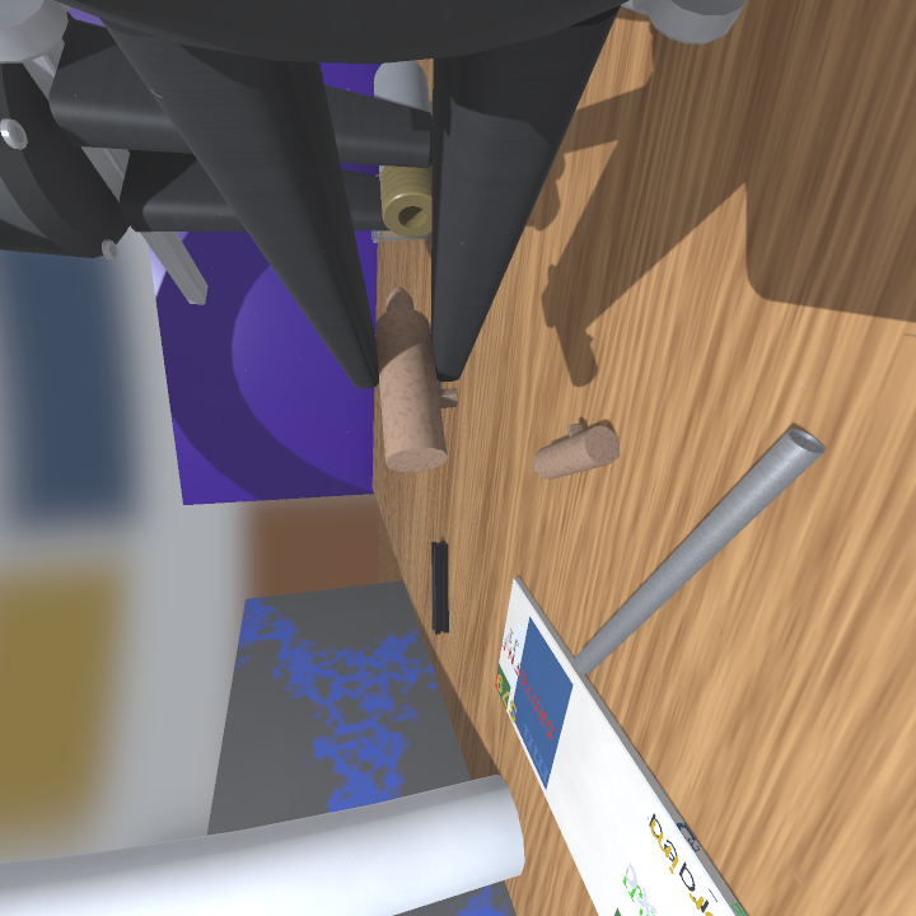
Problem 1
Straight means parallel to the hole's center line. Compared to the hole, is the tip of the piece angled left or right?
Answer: Left.
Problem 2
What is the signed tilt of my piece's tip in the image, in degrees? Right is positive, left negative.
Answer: -2°
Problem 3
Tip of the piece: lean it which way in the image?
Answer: Right
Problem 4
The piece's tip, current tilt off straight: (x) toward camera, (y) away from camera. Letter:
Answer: y
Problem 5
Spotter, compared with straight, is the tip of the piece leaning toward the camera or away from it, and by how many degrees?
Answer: Away from the camera, 9°
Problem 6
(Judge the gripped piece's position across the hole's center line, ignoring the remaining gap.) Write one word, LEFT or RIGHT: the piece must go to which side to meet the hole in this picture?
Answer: RIGHT
